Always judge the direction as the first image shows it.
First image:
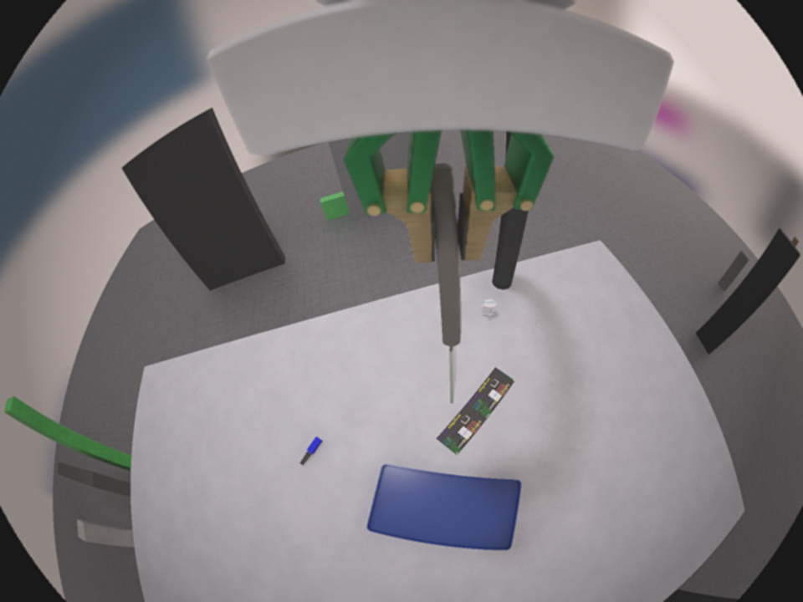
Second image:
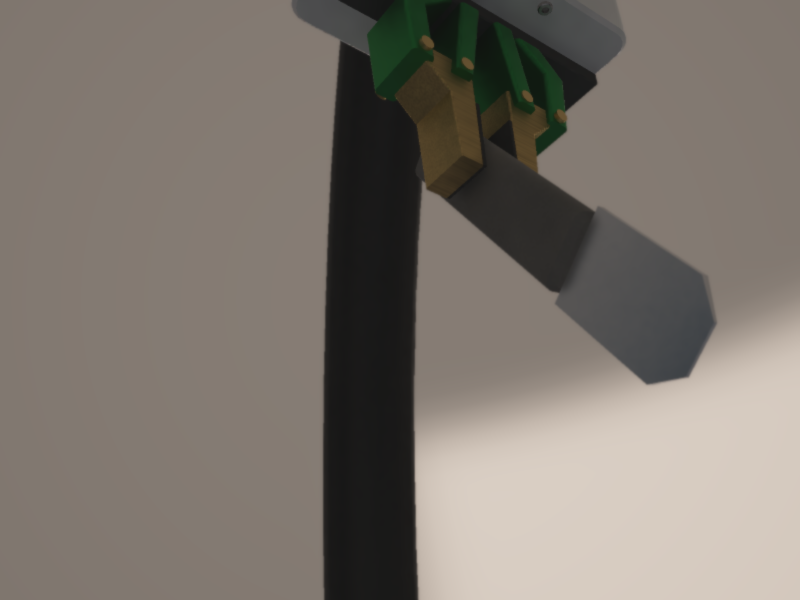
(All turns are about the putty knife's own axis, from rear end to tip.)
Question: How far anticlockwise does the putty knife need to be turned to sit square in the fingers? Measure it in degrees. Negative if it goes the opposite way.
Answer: 9
